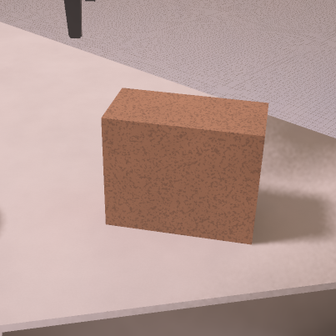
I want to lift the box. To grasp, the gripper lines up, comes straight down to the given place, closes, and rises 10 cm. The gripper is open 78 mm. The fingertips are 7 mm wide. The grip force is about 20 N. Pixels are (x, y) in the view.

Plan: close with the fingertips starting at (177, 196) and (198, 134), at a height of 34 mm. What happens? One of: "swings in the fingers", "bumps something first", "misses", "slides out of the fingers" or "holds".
holds
